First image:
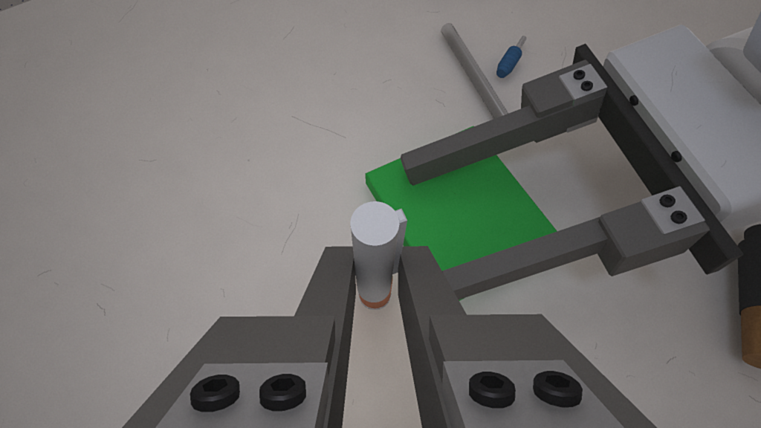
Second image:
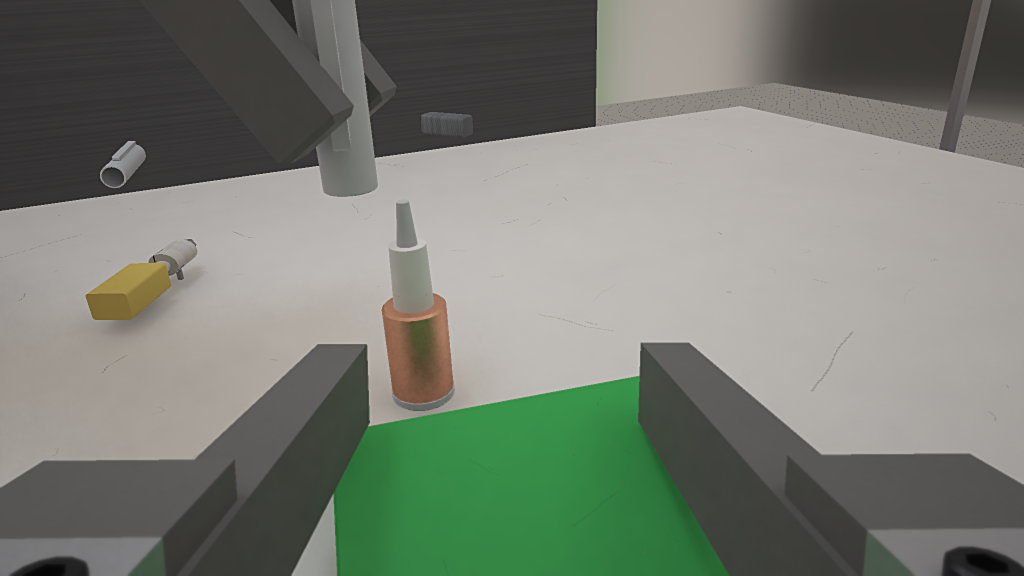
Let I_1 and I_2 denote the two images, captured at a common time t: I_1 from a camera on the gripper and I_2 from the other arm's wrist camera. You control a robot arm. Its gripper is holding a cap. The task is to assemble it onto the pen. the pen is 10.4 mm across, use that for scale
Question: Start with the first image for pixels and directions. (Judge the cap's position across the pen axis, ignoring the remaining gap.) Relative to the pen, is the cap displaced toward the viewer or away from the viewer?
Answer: Toward the viewer
